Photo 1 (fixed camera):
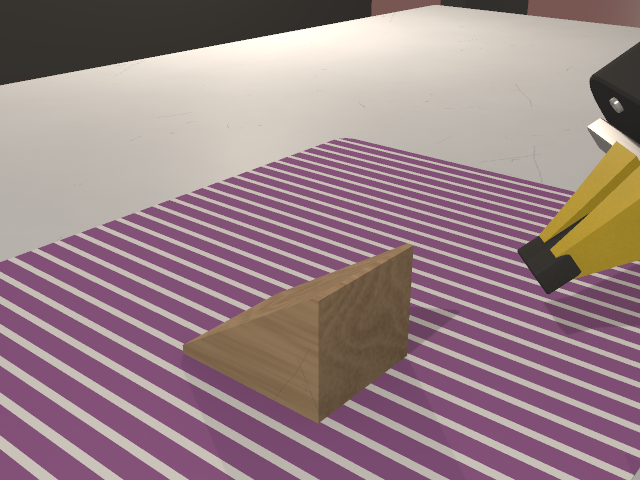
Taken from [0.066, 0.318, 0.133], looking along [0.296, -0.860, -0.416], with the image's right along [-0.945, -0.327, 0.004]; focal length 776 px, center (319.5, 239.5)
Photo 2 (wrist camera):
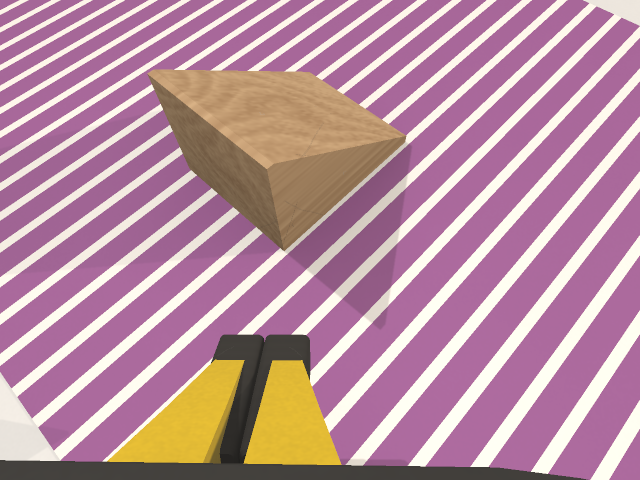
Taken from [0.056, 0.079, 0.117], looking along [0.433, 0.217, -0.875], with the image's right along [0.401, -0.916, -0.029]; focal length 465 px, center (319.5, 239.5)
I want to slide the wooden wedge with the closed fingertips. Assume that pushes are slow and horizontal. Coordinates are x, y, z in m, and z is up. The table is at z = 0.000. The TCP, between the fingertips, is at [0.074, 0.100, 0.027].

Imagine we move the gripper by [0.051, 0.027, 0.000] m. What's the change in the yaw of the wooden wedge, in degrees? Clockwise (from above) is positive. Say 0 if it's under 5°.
0

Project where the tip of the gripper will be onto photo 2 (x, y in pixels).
[261, 128]

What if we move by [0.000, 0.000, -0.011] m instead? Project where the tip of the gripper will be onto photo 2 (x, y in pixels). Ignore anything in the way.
[273, 365]

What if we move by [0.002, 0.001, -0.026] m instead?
[281, 372]

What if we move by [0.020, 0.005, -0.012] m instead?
[293, 281]
